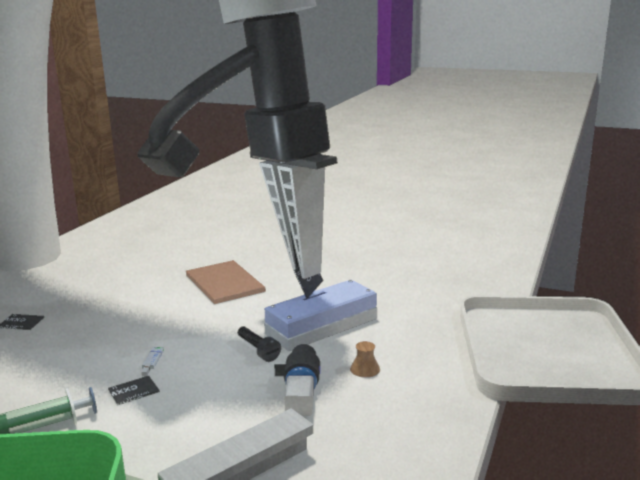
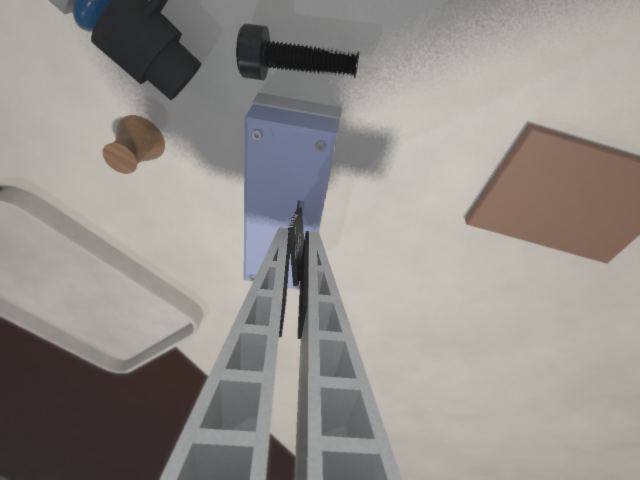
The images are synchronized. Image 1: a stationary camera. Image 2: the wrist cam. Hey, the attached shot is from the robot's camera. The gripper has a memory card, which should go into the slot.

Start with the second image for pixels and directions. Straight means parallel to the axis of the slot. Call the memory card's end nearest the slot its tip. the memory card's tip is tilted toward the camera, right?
no
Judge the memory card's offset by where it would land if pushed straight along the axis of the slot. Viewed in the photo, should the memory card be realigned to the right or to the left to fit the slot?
Left
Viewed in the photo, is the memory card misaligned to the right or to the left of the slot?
Right
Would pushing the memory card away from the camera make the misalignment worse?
Yes
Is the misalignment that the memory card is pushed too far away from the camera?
Yes
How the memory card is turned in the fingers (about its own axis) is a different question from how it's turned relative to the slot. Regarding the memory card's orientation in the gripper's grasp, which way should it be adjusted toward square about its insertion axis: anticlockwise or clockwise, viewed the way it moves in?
Clockwise
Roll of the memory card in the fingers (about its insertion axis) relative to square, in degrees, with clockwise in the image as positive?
-11°
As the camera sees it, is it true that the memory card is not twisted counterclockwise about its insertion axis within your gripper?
No
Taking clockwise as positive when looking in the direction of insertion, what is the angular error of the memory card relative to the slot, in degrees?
-13°
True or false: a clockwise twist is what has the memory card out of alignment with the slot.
False
